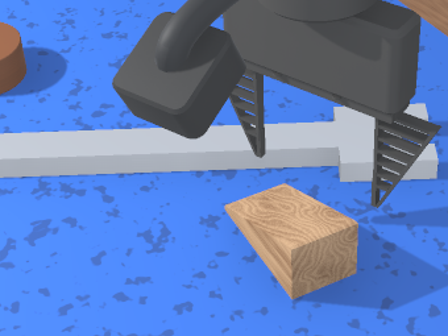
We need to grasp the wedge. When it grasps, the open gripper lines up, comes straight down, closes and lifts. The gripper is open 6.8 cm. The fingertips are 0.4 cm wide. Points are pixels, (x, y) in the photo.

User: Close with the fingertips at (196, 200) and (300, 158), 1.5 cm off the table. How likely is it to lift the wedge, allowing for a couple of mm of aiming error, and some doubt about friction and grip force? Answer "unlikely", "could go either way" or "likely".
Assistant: unlikely
